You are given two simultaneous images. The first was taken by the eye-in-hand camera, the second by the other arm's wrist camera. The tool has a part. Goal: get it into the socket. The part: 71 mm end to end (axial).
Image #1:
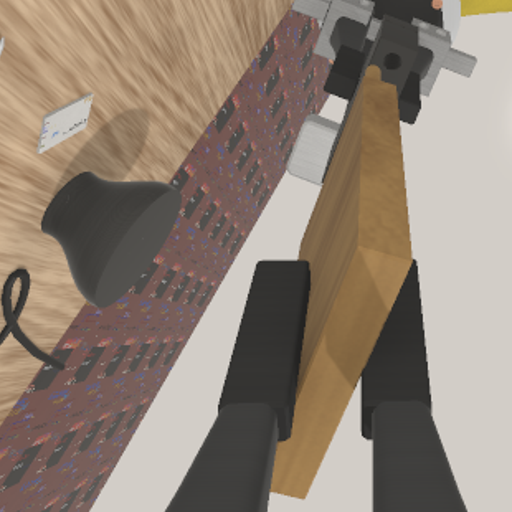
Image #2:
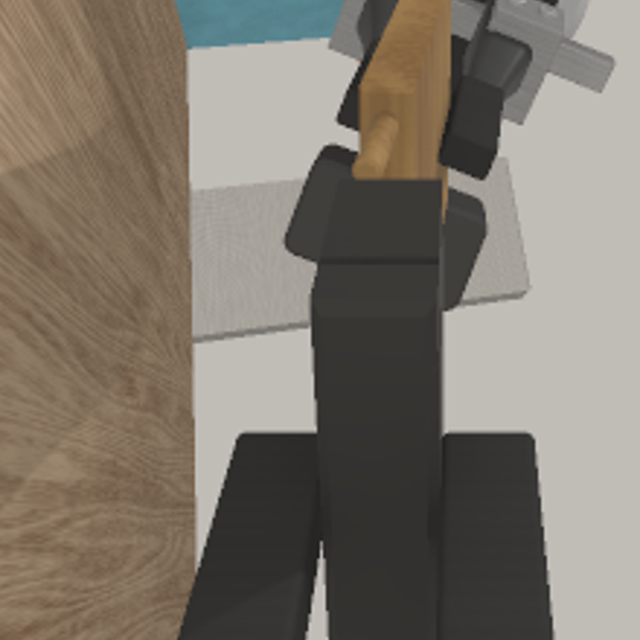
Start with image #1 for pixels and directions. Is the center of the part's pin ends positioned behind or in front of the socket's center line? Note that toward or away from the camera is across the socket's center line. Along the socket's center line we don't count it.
in front
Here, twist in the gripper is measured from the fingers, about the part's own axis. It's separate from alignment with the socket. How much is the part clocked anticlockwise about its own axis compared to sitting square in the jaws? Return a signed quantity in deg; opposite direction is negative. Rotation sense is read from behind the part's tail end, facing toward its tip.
-20
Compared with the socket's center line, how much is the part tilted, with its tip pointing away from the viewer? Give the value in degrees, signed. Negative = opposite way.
-1
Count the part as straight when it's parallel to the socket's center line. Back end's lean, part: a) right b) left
a
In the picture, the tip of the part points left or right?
left
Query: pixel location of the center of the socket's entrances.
(367, 120)
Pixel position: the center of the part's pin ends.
(348, 134)
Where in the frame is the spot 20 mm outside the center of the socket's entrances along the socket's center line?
(361, 155)
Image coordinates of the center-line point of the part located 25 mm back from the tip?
(344, 191)
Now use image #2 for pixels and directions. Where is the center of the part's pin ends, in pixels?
(368, 304)
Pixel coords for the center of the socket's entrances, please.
(395, 365)
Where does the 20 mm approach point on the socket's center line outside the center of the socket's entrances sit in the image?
(404, 270)
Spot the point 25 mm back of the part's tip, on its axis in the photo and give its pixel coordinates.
(396, 207)
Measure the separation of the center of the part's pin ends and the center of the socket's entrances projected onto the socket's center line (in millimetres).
12.6
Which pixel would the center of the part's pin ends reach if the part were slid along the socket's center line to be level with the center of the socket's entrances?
(358, 367)
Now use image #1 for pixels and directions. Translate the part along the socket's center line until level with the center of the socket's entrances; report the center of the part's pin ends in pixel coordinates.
(354, 113)
